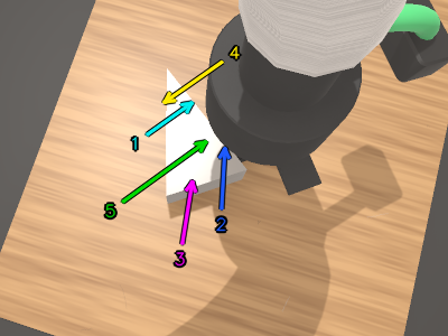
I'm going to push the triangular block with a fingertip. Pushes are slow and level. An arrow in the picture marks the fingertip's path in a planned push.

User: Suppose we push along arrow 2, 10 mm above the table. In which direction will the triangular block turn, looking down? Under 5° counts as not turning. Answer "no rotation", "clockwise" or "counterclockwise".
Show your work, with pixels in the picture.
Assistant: The push goes from (221, 208) to (224, 148).
In the picture, it goes mostly up.
The center of mass is at (192, 149).
The push's line passes right of the center of mass.
Pushing up, right of the center of mass, turns it counterclockwise.
Answer: counterclockwise
